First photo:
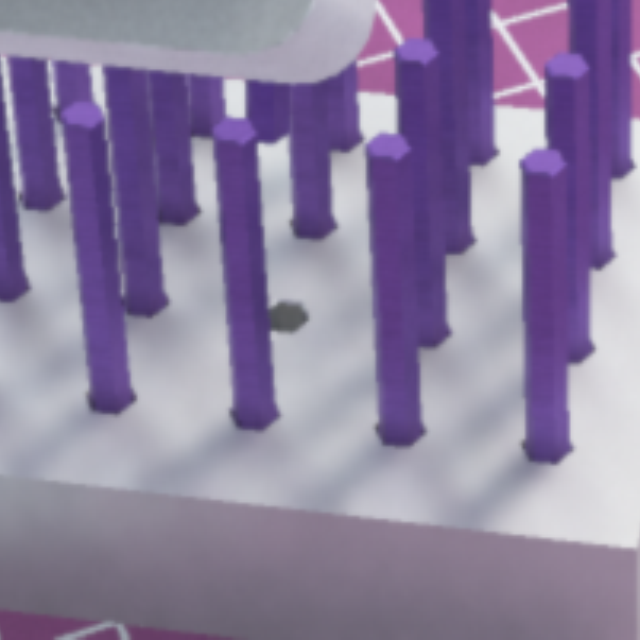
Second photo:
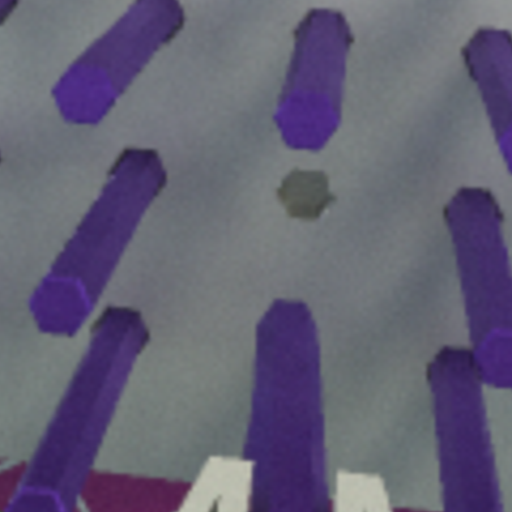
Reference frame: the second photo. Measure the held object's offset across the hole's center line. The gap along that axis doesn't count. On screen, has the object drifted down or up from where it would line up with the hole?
Down
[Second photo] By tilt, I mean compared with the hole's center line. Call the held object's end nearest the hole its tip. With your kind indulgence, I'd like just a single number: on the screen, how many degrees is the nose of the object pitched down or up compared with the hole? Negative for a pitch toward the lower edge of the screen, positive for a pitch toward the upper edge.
-2°
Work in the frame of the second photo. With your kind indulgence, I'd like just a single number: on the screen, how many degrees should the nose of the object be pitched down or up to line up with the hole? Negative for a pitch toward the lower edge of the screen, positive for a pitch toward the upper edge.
+2°
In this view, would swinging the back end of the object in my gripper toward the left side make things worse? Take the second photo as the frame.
No
